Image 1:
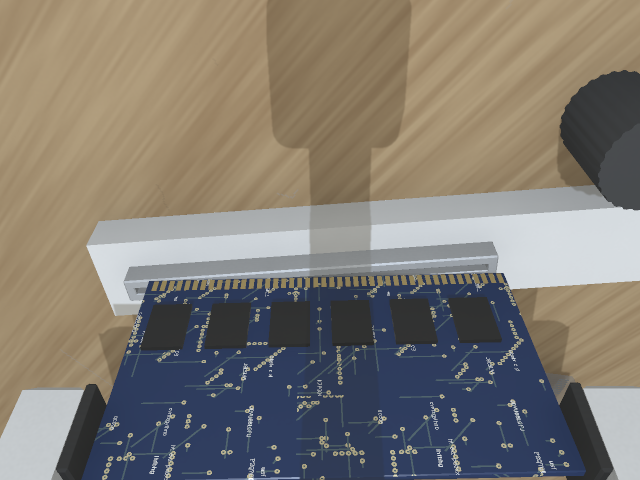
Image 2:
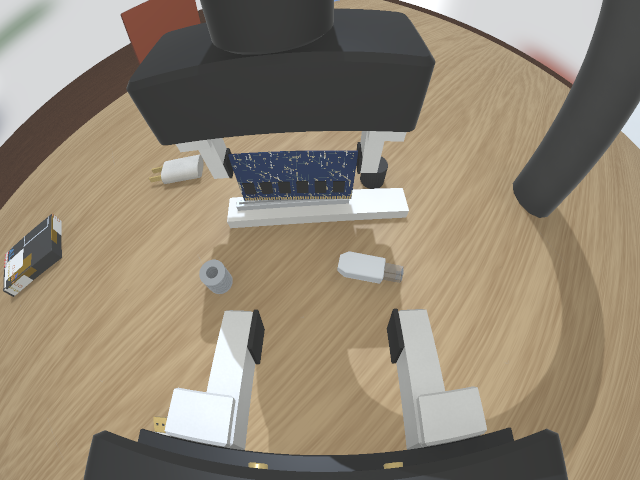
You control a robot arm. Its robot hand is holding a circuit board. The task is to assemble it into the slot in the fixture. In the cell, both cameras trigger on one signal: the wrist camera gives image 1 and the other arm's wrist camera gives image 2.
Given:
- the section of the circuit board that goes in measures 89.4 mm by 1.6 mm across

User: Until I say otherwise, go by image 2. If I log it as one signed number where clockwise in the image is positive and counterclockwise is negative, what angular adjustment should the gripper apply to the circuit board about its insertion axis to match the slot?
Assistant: -3°
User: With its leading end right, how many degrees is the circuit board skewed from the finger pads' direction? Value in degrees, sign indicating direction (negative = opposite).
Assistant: -1
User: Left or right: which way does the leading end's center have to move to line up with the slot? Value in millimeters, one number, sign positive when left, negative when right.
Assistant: +4.2
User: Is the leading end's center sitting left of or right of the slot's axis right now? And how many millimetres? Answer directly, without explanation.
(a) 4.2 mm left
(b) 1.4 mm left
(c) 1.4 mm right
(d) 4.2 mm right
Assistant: d
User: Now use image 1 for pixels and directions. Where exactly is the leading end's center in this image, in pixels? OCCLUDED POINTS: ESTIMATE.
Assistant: (326, 278)
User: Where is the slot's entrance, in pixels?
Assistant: (309, 279)
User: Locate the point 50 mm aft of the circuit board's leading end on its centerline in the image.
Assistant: (332, 458)
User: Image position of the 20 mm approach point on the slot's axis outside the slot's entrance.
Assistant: (309, 338)
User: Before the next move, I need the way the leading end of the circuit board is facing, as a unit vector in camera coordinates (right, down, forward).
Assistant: [-0.01, -0.60, 0.80]
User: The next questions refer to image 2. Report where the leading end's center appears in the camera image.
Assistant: (297, 198)
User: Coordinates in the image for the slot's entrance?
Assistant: (292, 199)
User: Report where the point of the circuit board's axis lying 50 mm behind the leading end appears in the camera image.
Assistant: (292, 155)
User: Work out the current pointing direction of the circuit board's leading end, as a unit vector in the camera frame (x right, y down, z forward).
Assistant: [0.00, 0.47, 0.88]
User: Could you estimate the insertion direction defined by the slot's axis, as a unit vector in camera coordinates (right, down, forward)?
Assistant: [0.00, 0.47, 0.88]
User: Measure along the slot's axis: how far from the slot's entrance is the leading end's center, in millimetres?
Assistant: 0.1 mm
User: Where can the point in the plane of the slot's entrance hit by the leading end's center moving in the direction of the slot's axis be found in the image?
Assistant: (297, 198)
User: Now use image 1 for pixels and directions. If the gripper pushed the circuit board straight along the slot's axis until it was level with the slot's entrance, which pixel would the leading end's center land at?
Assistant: (326, 278)
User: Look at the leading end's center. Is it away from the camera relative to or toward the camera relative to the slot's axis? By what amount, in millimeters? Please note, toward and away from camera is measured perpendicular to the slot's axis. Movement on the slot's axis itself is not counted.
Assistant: Toward, 0.3 mm
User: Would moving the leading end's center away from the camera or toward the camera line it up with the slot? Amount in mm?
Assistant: Away, 0.3 mm
